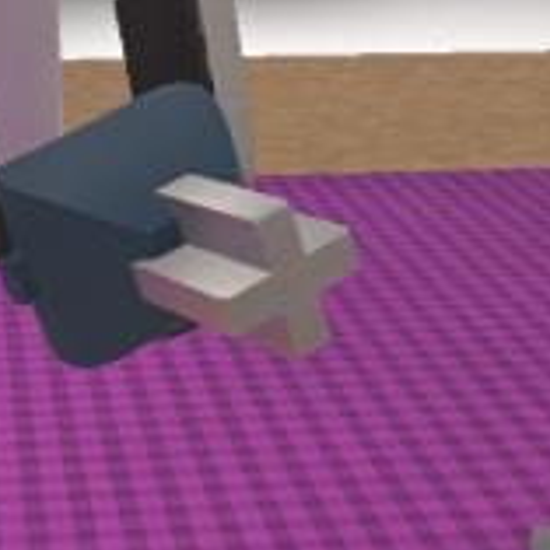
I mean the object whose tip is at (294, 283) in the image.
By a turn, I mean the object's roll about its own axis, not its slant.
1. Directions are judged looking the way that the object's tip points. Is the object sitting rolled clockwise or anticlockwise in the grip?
Clockwise

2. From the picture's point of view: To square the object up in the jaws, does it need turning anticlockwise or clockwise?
Clockwise
